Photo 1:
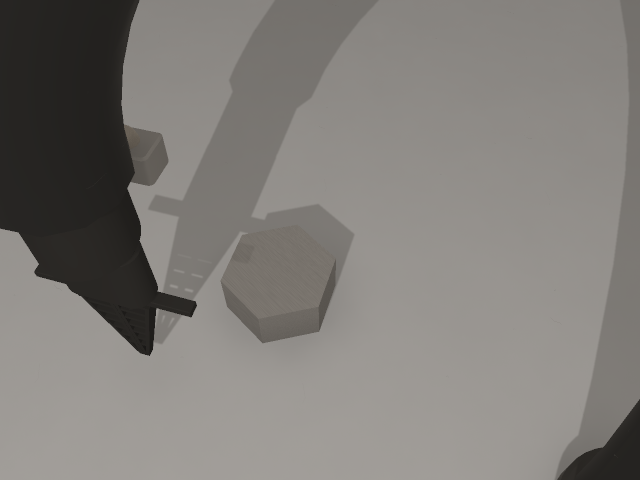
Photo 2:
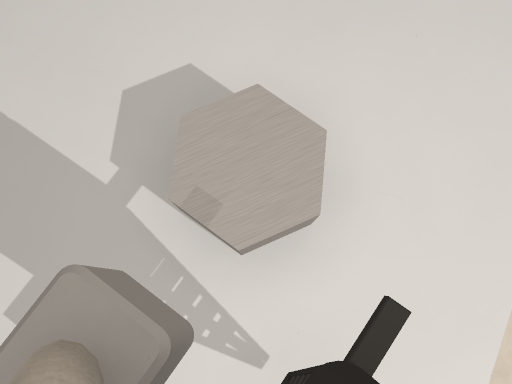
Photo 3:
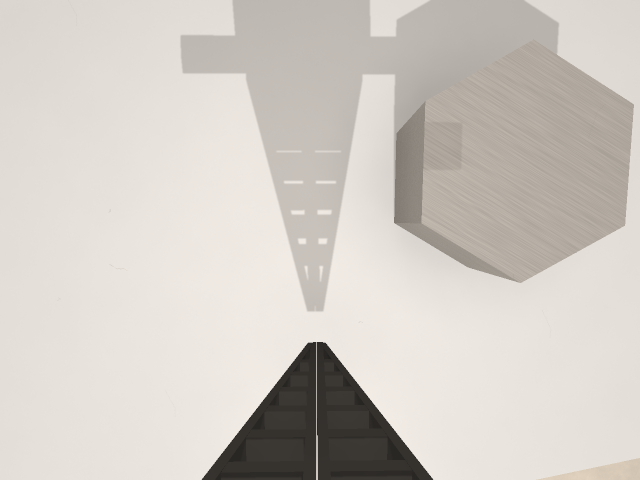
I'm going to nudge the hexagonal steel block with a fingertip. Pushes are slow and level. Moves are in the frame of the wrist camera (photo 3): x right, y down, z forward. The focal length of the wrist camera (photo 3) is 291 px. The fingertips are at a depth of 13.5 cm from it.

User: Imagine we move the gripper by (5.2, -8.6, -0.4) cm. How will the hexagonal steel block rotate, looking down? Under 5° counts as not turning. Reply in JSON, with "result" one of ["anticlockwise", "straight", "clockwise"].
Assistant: {"result": "clockwise"}

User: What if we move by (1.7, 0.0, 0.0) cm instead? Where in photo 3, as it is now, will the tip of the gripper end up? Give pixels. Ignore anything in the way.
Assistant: (352, 348)

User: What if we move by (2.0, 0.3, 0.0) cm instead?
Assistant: (359, 354)

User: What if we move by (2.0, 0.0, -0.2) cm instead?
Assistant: (359, 349)

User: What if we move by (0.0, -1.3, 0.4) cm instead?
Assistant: (316, 317)

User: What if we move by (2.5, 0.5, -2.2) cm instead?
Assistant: (381, 380)
